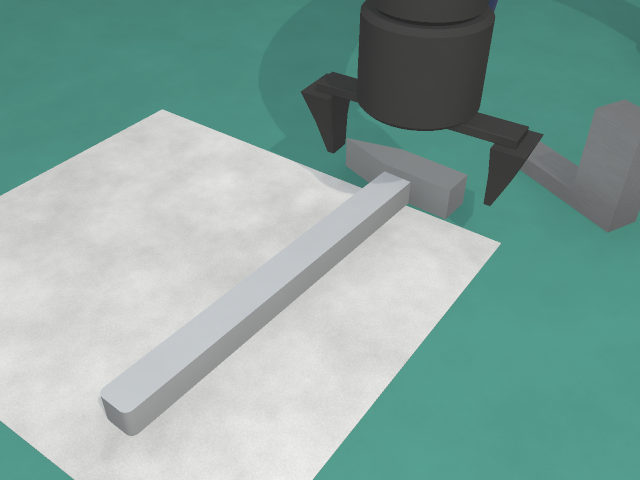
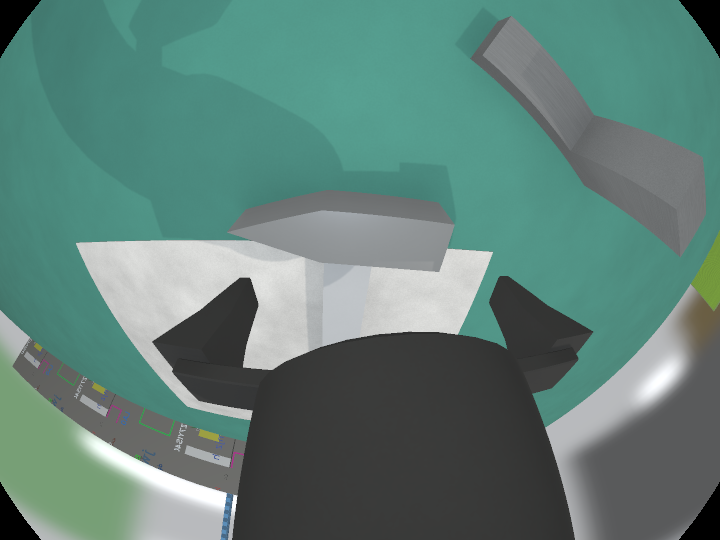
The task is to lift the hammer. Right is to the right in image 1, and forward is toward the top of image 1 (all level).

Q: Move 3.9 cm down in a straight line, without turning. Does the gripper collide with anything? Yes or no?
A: Yes
